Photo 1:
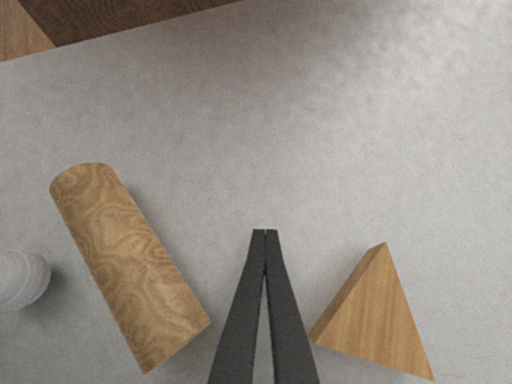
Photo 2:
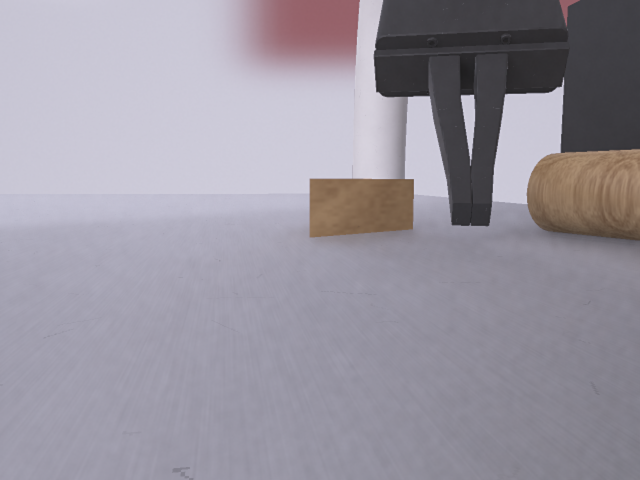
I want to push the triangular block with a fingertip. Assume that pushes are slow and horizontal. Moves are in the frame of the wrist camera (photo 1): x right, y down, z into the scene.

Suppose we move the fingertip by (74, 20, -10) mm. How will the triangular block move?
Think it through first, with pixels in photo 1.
The push goes from (264, 237) to (403, 278).
In photo 1, it goes mostly right.
The center of mass is at (368, 315).
The push's line passes above the center of mass.
Pushing right, above the center of mass, turns it clockwise.
Answer: It slides, and turns clockwise by about 45° (seen from above).

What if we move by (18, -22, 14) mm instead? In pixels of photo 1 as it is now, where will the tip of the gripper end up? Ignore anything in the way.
(292, 199)
